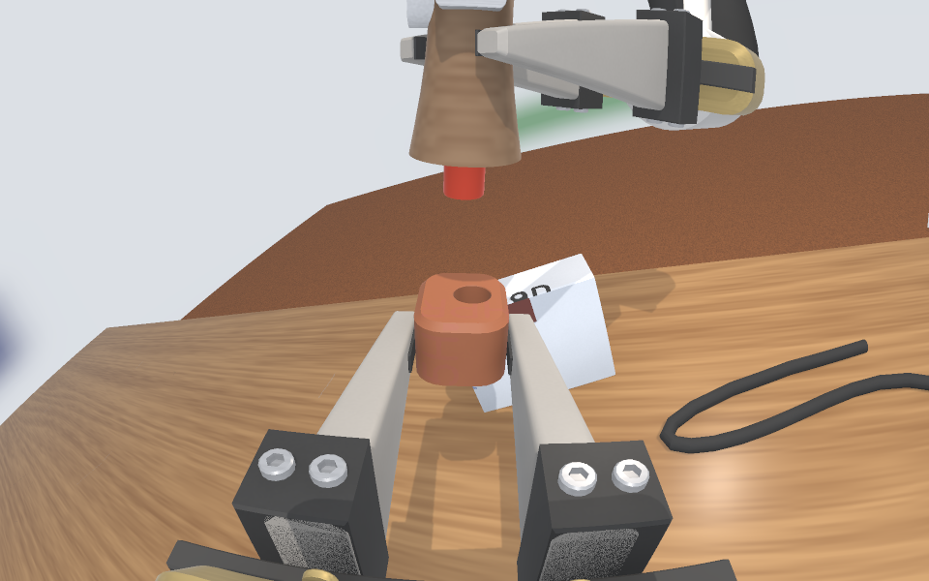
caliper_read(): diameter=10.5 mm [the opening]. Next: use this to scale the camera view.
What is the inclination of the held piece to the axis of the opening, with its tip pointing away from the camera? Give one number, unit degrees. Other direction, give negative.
2
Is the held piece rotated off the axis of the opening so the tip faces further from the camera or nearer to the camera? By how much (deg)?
further, 2°
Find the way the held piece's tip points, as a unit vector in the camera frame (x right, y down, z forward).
[-0.03, 0.87, 0.49]
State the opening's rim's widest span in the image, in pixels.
38 px
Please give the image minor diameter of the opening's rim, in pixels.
18 px
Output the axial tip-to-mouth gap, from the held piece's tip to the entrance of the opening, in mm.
29 mm
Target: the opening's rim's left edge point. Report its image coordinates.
(453,293)
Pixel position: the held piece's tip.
(463,193)
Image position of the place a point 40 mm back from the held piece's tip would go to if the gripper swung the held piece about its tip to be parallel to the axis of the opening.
(465,31)
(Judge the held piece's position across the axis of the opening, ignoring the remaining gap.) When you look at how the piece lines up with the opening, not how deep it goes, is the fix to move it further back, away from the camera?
Yes
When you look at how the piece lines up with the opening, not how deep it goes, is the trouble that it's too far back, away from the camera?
No
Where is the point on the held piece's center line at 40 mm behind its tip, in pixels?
(469,31)
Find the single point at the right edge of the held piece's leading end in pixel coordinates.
(482,194)
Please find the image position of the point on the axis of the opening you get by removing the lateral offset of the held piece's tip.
(474,192)
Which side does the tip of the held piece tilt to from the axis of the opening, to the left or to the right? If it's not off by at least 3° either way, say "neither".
neither
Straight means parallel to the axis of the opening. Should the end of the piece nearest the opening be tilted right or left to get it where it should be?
right
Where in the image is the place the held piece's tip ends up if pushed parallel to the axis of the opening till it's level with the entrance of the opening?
(462,295)
